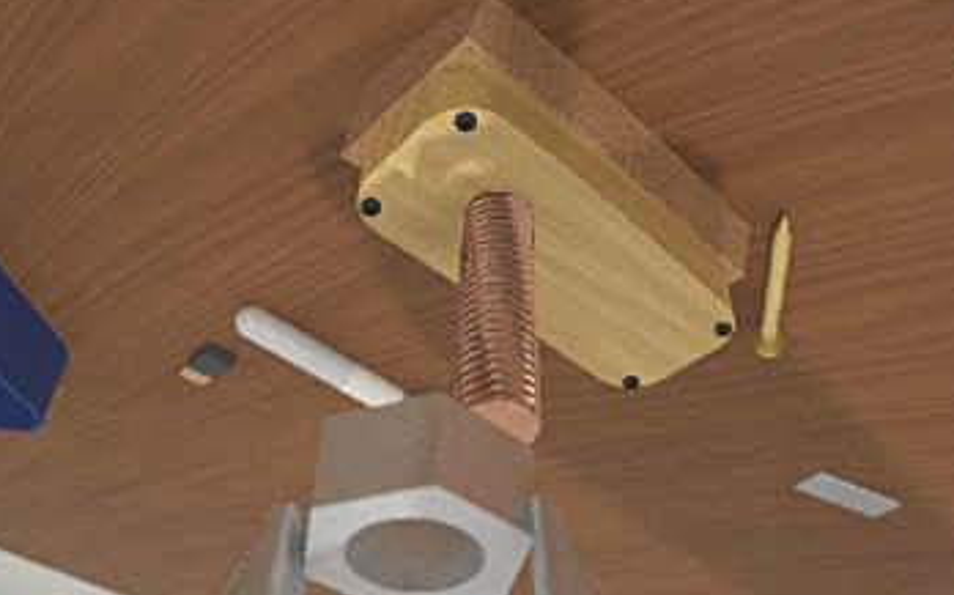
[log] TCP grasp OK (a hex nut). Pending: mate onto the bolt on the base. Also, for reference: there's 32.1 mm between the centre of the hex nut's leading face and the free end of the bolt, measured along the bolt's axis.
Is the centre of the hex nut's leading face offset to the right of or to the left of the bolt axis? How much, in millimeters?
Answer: left, 11 mm
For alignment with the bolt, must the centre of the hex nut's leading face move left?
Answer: no
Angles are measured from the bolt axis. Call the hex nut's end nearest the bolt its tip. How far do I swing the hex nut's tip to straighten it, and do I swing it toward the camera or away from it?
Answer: 2°, toward the camera
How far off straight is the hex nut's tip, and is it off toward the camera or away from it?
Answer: 2°, away from the camera
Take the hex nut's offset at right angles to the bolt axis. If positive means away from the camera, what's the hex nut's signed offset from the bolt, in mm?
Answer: -34 mm
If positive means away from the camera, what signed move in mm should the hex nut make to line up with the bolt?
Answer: +34 mm
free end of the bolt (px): (496, 429)
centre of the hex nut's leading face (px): (419, 466)
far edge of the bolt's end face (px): (495, 453)
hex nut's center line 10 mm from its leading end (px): (415, 532)
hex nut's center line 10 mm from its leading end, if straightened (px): (416, 534)
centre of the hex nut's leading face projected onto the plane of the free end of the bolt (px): (430, 289)
